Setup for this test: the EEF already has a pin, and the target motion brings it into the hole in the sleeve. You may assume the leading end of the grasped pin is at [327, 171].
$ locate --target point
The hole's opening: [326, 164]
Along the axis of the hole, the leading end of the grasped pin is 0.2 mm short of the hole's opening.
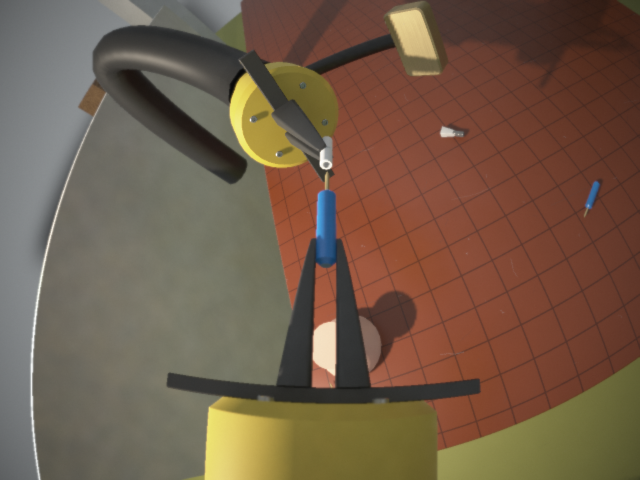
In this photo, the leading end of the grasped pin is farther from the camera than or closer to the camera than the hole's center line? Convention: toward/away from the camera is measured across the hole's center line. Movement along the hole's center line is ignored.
Farther
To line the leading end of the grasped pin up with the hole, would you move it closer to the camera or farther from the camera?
Closer
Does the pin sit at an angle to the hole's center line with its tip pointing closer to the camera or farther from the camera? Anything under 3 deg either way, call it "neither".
Closer
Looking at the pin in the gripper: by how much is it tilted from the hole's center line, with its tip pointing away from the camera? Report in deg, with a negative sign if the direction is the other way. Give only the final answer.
-8
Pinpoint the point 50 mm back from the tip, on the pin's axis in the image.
[326, 258]
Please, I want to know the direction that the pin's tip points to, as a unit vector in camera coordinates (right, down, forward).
[0.02, -0.86, 0.51]
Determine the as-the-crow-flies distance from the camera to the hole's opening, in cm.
15.6 cm
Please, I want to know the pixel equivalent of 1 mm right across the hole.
2.0
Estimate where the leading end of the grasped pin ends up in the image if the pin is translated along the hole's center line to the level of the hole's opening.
[327, 171]
